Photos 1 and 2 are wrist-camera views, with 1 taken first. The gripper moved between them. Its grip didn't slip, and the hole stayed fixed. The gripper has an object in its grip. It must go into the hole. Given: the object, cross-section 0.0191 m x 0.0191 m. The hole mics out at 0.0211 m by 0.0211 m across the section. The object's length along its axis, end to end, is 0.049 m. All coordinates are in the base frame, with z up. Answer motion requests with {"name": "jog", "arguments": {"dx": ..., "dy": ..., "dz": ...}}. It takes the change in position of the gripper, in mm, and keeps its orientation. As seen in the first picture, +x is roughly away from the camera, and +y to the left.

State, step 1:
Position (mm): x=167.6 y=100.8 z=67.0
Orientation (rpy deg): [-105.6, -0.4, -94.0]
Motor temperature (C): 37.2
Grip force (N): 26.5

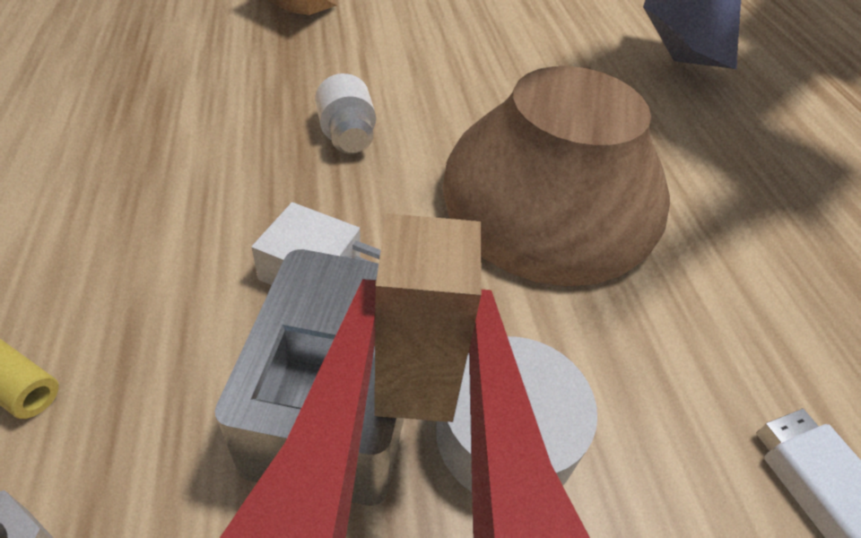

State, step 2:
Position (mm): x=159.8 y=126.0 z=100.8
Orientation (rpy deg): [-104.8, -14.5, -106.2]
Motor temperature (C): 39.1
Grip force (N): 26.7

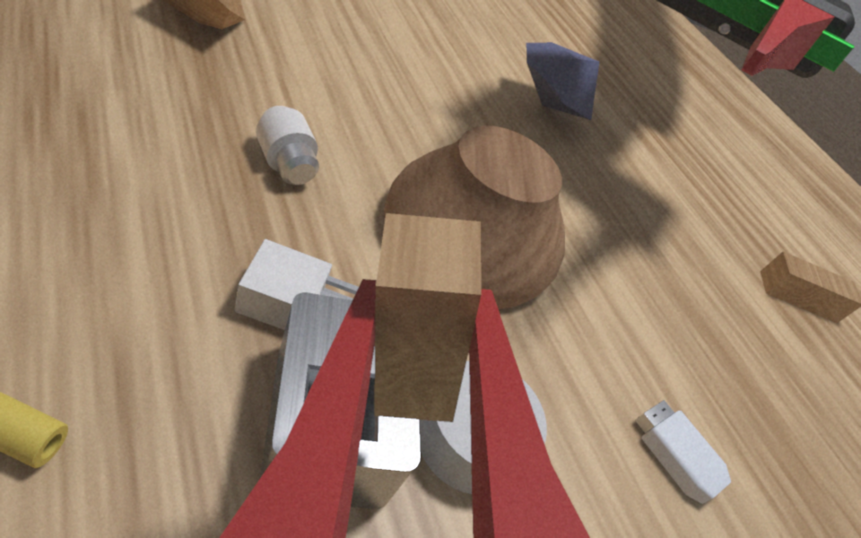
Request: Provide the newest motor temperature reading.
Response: 39.1 C
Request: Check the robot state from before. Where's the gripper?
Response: x=159.8 y=126.0 z=100.8
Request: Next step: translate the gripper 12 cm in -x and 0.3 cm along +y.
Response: {"name": "jog", "arguments": {"dx": -120.0, "dy": 3.0, "dz": 0.0}}
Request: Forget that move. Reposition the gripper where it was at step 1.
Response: {"name": "jog", "arguments": {"dx": 7.8, "dy": -25.2, "dz": -33.8}}
